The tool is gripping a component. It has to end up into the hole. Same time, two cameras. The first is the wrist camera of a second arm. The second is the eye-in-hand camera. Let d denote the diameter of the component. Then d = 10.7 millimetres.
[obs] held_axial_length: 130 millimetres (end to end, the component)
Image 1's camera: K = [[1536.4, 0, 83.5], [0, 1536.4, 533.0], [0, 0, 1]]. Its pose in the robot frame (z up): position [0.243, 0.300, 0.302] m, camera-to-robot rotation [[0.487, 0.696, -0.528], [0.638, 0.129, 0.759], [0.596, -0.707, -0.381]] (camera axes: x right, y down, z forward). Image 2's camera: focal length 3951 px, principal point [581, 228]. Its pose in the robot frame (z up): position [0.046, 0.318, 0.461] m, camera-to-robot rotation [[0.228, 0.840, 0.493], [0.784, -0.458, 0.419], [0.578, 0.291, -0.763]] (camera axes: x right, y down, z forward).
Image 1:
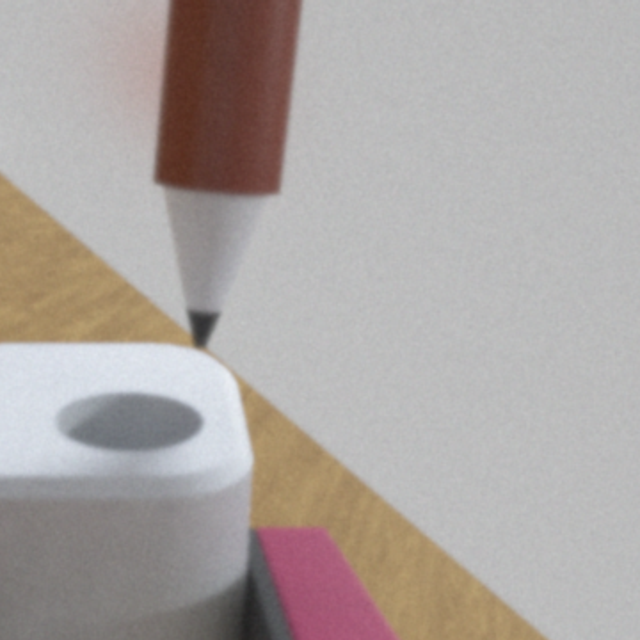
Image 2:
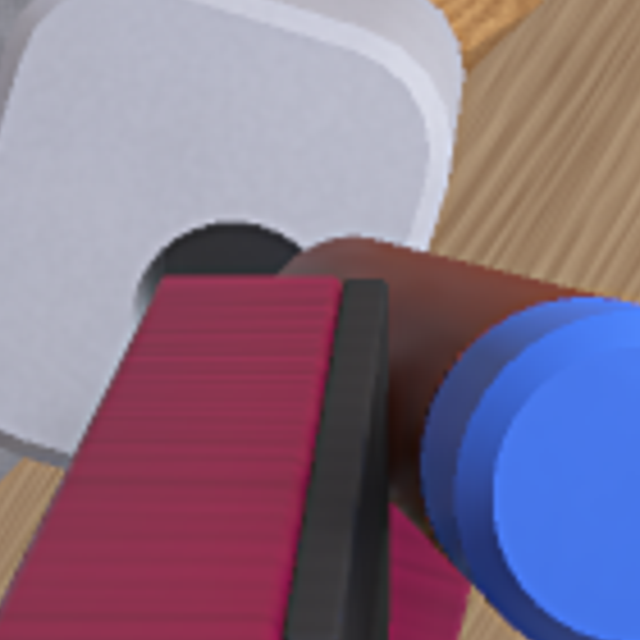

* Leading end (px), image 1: [199, 347]
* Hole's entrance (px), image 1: [129, 420]
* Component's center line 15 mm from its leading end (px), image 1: [218, 170]
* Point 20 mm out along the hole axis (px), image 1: [132, 191]
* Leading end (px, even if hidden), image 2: [336, 318]
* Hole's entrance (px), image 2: [233, 323]
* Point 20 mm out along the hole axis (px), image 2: [208, 377]
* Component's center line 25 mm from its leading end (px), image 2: [367, 336]
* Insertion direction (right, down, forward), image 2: [-0.01, -0.13, 0.99]
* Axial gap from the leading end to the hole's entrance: 5.6 mm
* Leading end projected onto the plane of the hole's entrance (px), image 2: [341, 305]
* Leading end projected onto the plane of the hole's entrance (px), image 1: [197, 406]
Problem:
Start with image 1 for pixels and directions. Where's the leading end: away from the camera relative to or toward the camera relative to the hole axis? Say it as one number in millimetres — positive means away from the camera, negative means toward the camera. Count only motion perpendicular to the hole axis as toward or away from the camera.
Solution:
3.4
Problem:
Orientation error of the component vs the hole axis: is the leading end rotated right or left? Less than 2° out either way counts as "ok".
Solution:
Left
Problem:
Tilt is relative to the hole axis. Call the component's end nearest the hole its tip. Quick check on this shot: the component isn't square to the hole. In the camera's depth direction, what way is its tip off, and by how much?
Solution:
Toward the camera, 8.5°
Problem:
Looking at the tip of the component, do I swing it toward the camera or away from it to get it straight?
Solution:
Away
